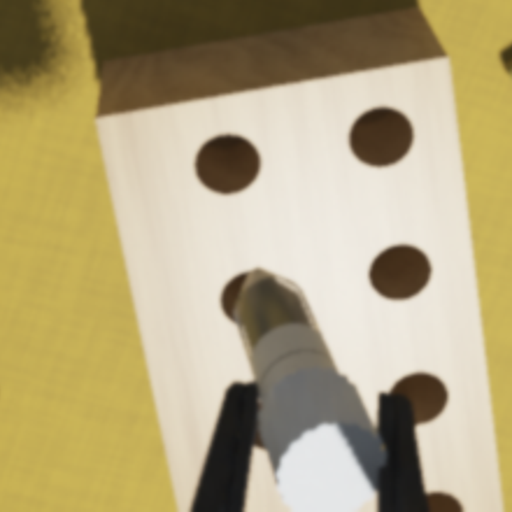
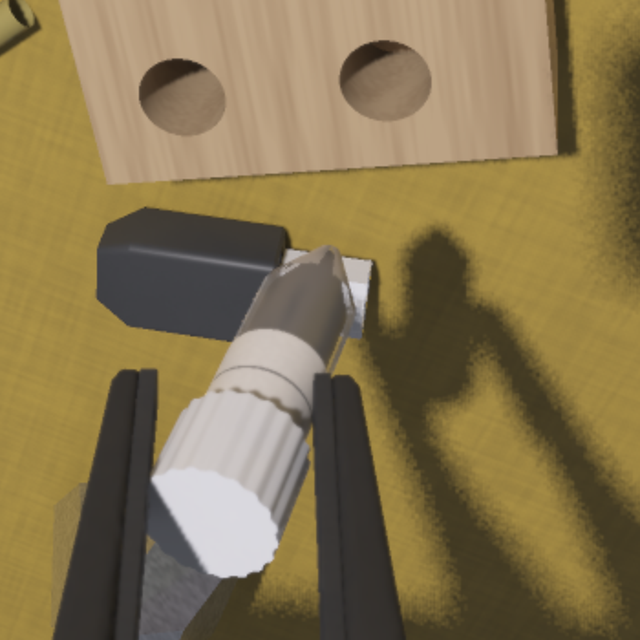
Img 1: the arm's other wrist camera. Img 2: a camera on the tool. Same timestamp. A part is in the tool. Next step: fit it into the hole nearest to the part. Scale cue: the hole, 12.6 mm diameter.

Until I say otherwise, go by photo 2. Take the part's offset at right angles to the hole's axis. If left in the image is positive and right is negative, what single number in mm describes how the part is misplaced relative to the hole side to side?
+3 mm
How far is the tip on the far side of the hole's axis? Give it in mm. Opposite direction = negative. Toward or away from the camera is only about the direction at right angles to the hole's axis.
1
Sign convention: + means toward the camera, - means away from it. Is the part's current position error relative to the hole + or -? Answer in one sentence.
The error is -.
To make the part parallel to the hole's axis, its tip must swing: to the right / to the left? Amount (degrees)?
left, 7.8°
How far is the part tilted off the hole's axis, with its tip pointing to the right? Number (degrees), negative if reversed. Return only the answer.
7.8
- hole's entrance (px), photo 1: [227, 164]
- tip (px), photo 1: [257, 274]
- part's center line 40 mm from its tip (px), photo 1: [321, 441]
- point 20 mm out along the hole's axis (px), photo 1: [232, 216]
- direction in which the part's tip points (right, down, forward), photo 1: [-0.22, -0.29, 0.93]
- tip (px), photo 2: [329, 254]
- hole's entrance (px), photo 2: [385, 81]
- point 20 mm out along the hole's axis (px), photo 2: [371, 158]
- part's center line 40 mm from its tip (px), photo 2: [226, 483]
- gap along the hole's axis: 40 mm
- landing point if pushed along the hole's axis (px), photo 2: [363, 85]
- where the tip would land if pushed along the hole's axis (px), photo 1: [243, 160]
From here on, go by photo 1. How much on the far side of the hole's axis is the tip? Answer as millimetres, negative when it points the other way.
-1
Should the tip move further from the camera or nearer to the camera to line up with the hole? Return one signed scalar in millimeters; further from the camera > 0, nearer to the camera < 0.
1
